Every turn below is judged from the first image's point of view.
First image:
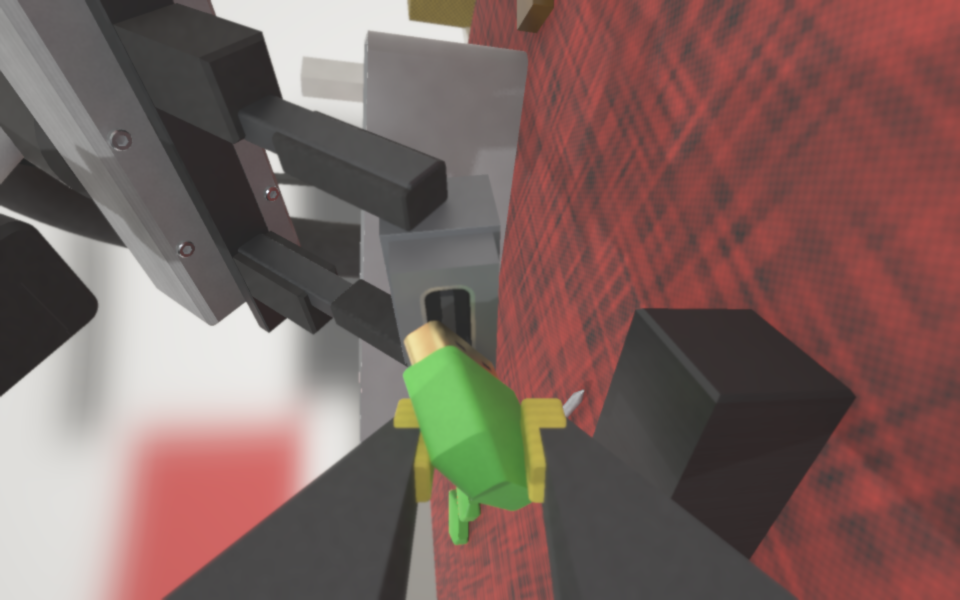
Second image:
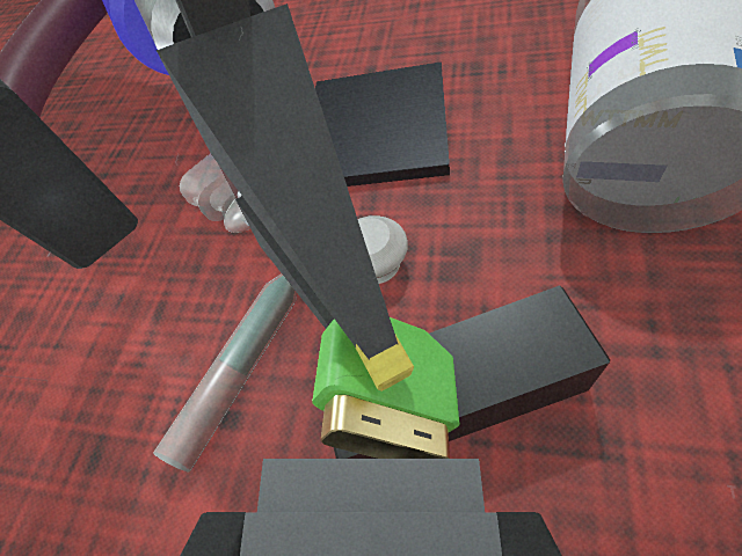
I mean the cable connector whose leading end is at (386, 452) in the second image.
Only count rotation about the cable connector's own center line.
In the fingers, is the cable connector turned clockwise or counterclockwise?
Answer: counterclockwise

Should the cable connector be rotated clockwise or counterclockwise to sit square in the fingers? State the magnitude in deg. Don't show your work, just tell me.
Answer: clockwise, 27°
